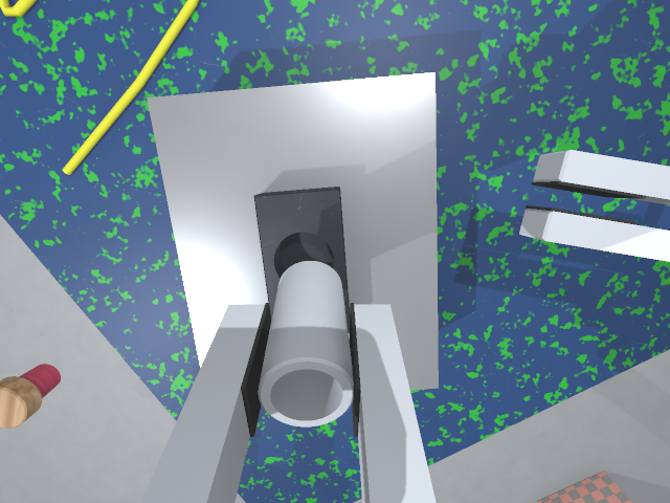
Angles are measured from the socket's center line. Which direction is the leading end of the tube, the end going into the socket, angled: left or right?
left
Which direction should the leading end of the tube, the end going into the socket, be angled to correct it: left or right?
right
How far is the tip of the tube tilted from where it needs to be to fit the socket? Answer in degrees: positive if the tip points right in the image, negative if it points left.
-6°
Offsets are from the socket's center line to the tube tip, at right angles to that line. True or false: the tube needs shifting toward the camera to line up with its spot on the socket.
True
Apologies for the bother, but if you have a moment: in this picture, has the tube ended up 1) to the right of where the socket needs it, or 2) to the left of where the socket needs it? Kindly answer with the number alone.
1
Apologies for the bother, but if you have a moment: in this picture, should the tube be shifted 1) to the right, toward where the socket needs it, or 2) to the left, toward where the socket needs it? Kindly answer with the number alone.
2
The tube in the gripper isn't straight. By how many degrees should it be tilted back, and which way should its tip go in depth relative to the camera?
11°, tip away from the camera
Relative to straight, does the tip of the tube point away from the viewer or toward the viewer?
toward
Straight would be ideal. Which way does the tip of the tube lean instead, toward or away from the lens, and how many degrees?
Toward the lens, 11°
